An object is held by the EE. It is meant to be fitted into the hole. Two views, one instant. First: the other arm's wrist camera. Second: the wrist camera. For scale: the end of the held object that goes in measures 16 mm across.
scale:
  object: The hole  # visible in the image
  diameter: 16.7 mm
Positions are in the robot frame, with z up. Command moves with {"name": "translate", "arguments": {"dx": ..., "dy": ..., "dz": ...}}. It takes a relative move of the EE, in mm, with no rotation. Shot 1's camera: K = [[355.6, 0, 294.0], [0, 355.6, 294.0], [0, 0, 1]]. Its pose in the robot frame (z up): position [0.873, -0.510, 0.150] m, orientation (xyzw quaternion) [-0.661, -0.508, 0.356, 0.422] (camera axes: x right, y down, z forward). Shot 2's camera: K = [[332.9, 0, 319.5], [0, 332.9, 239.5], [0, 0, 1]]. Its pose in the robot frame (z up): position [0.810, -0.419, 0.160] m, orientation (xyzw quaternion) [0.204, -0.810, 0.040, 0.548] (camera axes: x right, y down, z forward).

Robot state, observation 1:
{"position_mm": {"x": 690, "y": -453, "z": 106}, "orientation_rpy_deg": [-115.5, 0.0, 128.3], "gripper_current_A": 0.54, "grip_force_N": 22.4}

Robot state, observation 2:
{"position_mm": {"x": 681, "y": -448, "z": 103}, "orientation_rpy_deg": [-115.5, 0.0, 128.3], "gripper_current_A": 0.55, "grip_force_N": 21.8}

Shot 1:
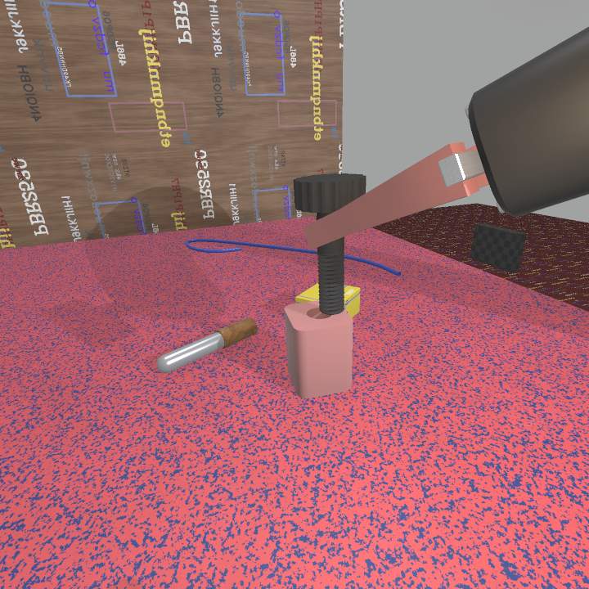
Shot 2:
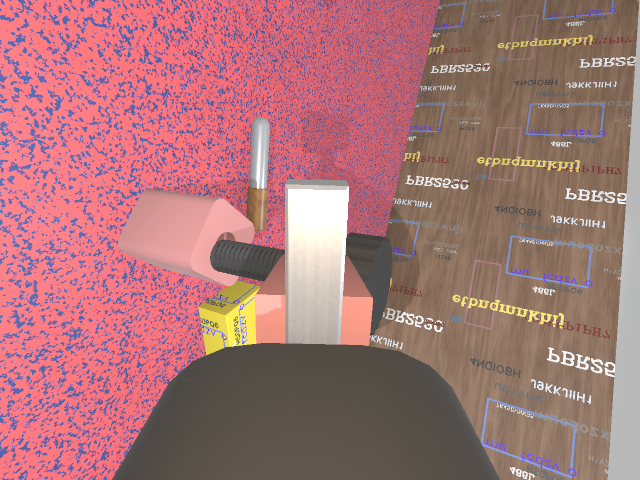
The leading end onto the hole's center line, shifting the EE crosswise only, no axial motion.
{"name": "translate", "arguments": {"dx": -7, "dy": -6, "dz": 0}}
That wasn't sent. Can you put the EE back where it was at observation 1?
{"name": "translate", "arguments": {"dx": 9, "dy": -5, "dz": 3}}
